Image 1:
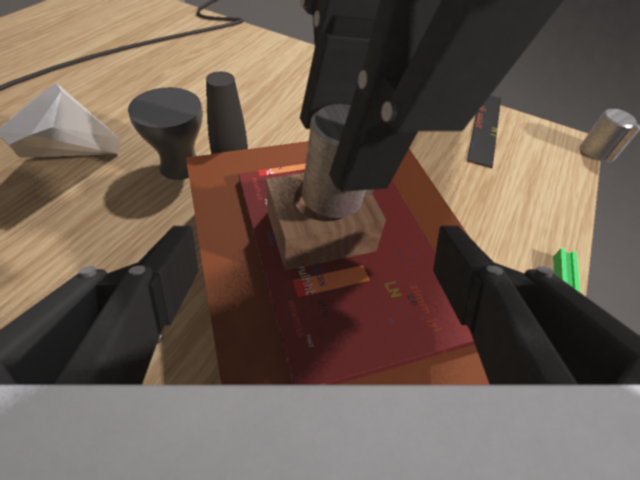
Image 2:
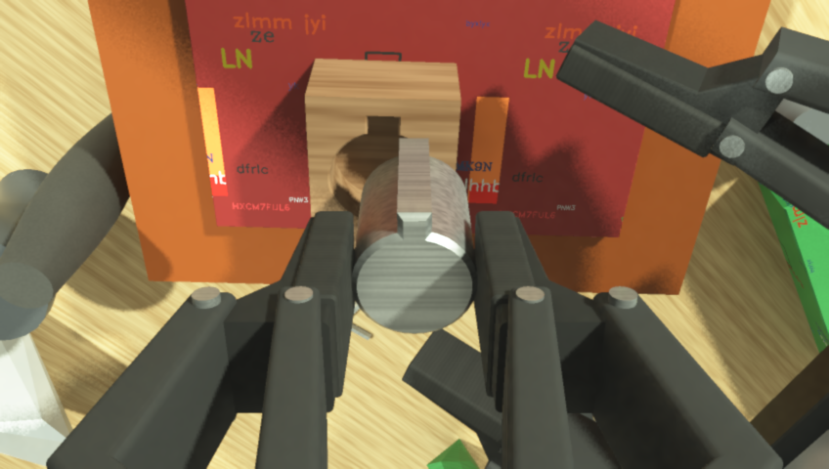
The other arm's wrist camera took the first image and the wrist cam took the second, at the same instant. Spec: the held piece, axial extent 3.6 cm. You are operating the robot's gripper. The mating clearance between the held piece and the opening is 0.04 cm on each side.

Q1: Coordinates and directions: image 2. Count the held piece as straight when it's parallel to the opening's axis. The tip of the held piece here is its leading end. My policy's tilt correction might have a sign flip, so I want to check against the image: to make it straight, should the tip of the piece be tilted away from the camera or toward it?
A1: The tip should be tilted toward the camera.

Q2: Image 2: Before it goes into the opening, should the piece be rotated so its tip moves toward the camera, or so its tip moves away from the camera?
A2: It should be rotated so its tip moves toward the camera.

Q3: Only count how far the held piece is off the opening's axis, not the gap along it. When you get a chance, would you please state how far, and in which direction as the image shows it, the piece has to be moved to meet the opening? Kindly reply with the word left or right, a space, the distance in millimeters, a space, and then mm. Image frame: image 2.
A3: left 8.0 mm

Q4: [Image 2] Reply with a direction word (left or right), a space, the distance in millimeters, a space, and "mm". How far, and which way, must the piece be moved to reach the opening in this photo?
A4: left 8.0 mm

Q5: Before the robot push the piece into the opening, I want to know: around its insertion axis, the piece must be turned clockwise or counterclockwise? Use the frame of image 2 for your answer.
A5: Clockwise

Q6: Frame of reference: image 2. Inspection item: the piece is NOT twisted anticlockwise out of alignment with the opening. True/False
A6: False
